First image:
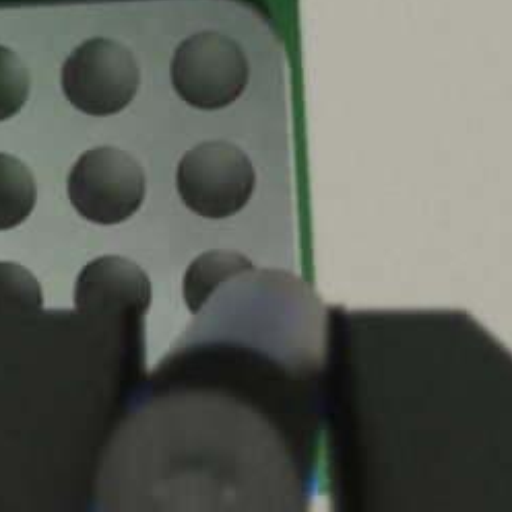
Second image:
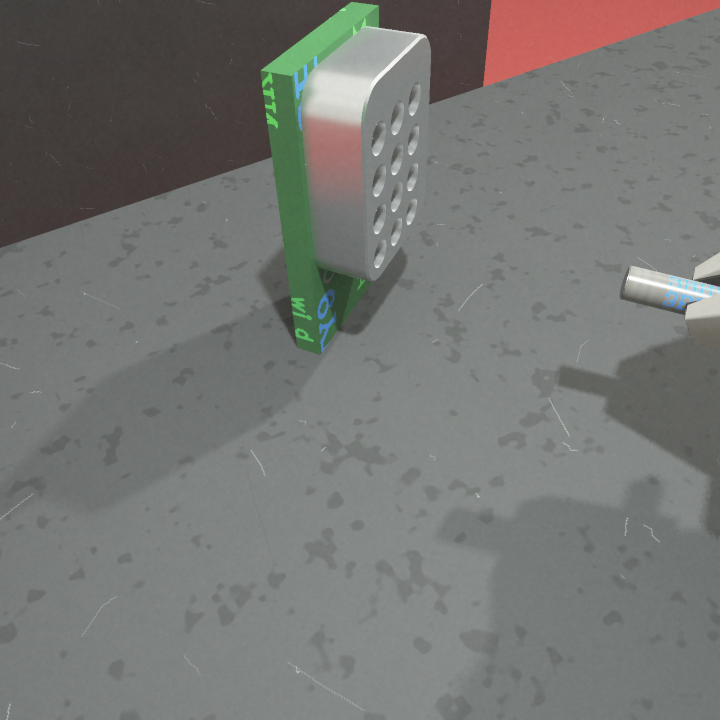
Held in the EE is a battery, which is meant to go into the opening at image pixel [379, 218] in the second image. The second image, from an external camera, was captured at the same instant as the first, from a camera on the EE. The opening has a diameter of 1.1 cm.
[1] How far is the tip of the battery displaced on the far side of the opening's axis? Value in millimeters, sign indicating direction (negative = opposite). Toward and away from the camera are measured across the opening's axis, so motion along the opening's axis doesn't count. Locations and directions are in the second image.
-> -5
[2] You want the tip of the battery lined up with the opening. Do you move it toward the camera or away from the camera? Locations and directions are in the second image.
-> Away
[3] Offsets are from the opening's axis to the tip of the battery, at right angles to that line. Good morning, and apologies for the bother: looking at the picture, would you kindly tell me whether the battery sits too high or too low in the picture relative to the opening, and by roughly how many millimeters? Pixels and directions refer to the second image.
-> Too low, by 1 mm
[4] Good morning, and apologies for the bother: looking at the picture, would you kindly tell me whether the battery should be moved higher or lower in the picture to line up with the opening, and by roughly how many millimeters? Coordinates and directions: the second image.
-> Higher, by 1 mm
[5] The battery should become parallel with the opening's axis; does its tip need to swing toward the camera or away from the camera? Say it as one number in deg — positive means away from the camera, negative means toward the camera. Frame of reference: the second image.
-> 7
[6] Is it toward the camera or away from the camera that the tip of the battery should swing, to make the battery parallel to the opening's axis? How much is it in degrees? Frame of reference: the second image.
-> Away, 7°
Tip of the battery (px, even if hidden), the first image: x=266, y=334
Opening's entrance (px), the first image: x=215, y=179
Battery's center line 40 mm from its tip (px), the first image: x=207, y=472
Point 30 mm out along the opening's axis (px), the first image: x=211, y=211
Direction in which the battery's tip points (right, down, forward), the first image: [0.10, 0.06, 0.99]
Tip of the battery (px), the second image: x=624, y=282
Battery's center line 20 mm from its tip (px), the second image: x=692, y=298
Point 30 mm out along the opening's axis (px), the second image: x=461, y=238
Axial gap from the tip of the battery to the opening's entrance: 84 mm
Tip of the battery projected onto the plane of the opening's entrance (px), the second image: x=373, y=221
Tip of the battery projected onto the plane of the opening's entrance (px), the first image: x=253, y=191
